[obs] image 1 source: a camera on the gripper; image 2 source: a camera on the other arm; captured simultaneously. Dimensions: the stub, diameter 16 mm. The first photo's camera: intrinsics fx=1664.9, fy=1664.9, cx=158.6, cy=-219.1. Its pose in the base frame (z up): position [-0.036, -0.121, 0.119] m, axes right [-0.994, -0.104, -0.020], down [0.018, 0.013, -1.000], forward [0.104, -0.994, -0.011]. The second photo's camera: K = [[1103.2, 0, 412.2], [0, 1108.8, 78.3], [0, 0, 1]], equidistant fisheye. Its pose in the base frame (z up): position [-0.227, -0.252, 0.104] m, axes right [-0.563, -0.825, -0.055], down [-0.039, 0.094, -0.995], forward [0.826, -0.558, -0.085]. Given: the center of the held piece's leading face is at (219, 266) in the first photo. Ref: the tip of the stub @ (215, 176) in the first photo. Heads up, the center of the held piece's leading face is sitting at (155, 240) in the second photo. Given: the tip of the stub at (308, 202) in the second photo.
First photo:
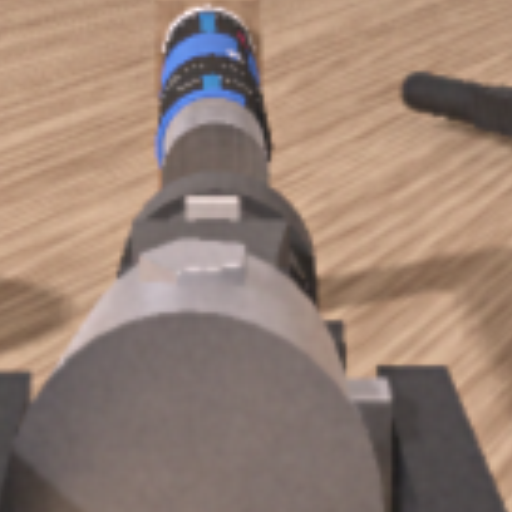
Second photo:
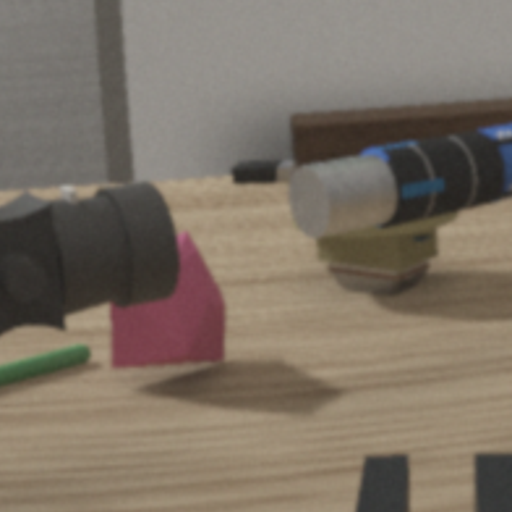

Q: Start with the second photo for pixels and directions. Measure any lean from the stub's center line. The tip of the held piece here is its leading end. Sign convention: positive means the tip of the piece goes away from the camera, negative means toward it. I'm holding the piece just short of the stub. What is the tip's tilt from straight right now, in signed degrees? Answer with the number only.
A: -3

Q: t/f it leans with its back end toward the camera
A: false

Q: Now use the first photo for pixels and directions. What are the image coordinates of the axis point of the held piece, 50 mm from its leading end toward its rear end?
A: (201, 428)

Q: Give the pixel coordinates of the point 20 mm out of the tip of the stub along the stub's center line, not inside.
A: (217, 213)

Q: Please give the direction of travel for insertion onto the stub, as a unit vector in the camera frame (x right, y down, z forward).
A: [0.02, -0.01, 1.00]

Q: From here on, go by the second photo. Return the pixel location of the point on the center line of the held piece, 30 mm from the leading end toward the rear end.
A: (14, 265)

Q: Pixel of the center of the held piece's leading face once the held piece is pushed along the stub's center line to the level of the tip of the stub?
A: (308, 210)

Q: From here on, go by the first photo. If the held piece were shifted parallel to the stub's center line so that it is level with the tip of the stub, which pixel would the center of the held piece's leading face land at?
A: (215, 189)

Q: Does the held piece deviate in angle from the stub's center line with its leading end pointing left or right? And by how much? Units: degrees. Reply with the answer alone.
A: right, 3 deg

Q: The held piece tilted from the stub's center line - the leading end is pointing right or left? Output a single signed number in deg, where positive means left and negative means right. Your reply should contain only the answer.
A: -3
